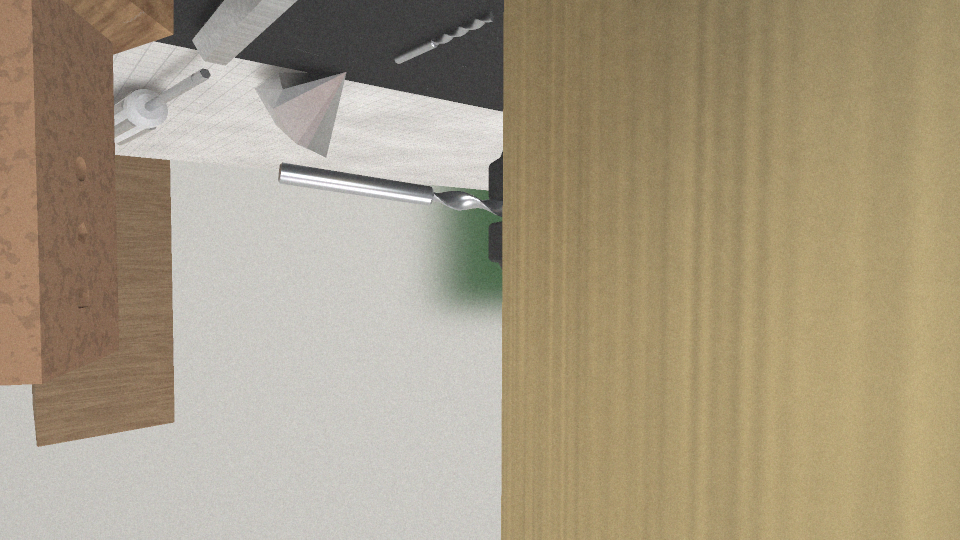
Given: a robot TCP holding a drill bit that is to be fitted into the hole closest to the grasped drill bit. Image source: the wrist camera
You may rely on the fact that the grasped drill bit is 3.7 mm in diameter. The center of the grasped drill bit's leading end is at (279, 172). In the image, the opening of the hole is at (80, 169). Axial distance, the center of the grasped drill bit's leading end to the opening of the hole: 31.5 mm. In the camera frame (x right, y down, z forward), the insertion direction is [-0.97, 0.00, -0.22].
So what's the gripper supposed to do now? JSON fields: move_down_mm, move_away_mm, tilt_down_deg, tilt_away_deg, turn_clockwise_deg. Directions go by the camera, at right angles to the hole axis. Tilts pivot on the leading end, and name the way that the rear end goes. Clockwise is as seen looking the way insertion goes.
{"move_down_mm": 0.4, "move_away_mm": 3.7, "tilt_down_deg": -7, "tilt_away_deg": -5, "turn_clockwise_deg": 0}
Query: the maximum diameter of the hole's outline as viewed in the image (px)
25 px
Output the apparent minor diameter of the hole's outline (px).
12 px
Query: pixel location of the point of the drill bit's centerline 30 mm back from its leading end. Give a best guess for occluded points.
(447, 198)
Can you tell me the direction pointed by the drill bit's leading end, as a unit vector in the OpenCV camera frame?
[-0.94, -0.11, -0.32]
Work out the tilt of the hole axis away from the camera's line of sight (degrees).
67°
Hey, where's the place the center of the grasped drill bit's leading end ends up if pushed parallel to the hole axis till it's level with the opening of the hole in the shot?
(69, 165)
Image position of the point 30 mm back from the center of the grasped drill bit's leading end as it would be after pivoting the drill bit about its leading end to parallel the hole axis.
(451, 178)
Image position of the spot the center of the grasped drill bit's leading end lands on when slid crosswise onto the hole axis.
(281, 175)
